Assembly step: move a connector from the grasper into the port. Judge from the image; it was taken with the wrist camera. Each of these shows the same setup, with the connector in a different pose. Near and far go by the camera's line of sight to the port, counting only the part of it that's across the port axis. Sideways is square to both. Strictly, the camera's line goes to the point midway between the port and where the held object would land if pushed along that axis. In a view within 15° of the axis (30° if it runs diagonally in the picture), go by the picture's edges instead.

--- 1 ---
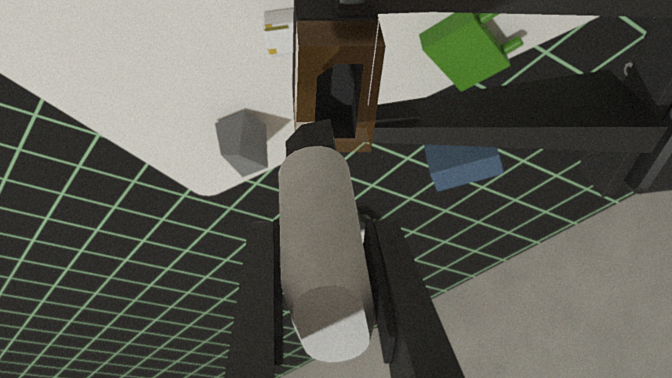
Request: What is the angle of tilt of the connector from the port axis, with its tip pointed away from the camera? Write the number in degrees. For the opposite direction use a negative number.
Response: 8
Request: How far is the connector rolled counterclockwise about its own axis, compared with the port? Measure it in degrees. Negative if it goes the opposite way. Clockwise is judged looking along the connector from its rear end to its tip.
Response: 13
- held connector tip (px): (315, 165)
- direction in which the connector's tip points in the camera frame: [-0.03, -0.61, 0.79]
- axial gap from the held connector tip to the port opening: 22.2 mm

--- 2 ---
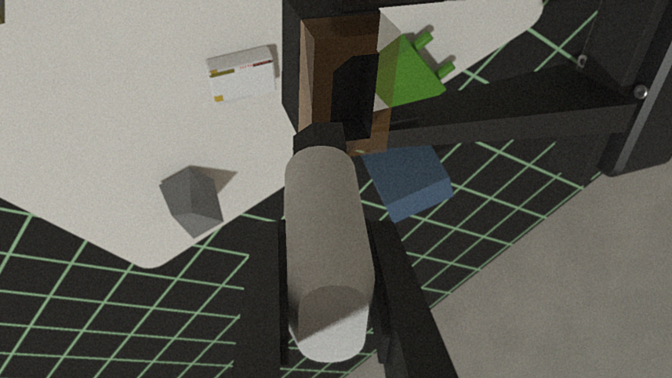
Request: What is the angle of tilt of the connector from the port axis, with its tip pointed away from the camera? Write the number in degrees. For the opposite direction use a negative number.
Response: 7
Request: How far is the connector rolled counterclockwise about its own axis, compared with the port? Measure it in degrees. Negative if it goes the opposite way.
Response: 0
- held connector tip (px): (315, 165)
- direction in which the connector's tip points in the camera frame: [-0.03, -0.61, 0.79]
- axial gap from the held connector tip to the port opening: 12.7 mm

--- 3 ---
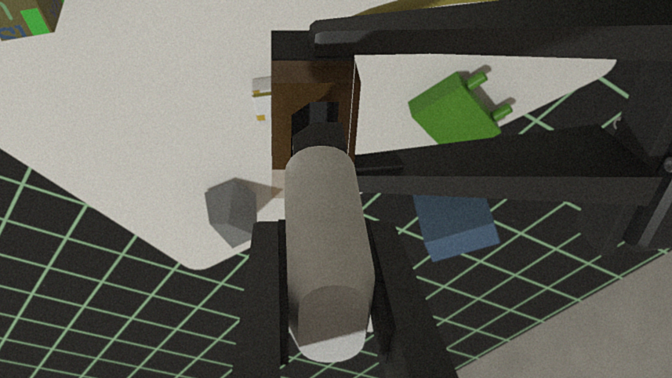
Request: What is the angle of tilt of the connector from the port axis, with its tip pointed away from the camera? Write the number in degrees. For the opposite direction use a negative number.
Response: 0
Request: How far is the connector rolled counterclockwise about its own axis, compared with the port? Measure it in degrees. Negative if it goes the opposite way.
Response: 0
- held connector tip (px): (315, 165)
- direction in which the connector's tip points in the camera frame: [-0.03, -0.61, 0.79]
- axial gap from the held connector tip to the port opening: 9.5 mm

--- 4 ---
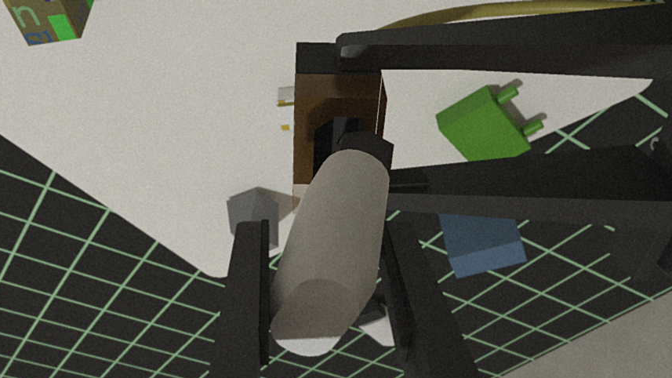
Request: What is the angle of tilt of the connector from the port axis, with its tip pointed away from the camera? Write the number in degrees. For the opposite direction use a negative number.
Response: 3
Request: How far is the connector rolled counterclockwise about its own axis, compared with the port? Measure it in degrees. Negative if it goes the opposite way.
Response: -25
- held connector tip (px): (348, 169)
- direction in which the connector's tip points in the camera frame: [0.19, -0.57, 0.80]
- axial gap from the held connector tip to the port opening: 3.5 mm

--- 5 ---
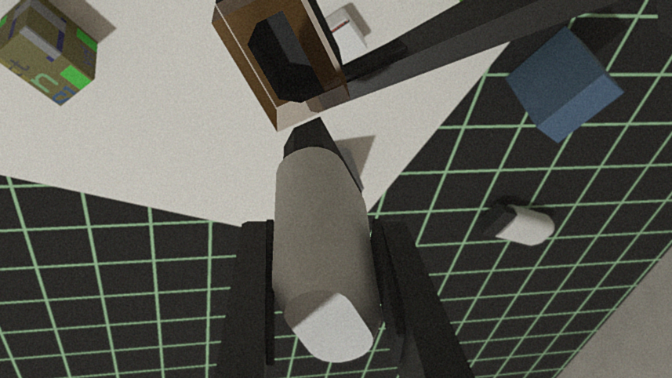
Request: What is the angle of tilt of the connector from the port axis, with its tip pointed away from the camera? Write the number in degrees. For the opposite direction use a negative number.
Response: -1
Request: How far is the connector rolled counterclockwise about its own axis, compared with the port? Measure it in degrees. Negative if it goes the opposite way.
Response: 1
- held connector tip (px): (320, 163)
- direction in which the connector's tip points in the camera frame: [0.00, -0.63, 0.78]
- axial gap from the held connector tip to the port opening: 19.9 mm

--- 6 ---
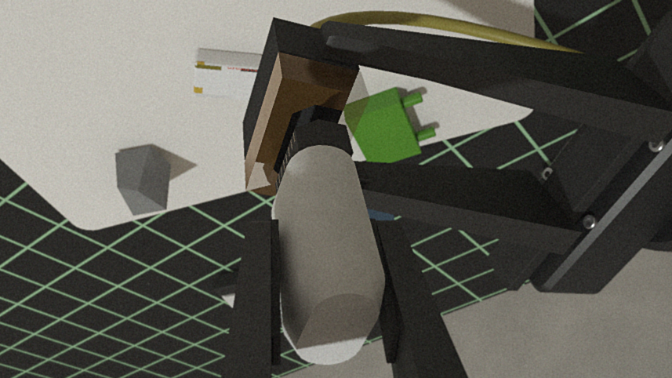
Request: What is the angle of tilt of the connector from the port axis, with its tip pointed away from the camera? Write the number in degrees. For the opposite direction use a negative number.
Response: 0
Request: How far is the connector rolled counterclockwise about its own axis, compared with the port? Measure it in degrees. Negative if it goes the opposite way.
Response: 0
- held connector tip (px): (307, 160)
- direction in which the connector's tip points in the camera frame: [-0.09, -0.66, 0.75]
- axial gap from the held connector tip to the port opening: 5.8 mm

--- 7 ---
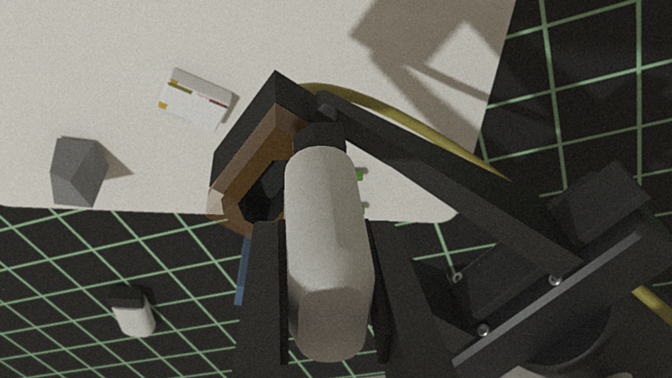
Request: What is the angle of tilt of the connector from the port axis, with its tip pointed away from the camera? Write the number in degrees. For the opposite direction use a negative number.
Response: 0
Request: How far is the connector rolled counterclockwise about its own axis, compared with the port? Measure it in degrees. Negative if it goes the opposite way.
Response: 35
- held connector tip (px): (315, 165)
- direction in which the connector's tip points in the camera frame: [-0.03, -0.61, 0.79]
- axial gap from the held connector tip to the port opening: 8.4 mm

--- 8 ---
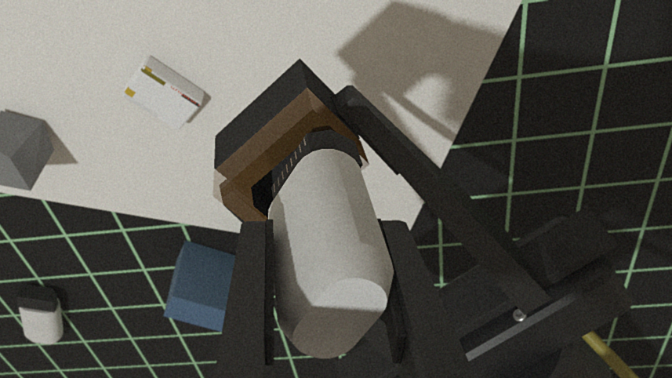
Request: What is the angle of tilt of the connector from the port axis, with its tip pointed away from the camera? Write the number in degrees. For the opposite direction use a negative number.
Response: 0
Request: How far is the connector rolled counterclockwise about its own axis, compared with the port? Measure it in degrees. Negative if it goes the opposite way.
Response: 17
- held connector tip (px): (308, 169)
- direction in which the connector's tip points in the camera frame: [-0.08, -0.57, 0.82]
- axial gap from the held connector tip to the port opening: 3.5 mm
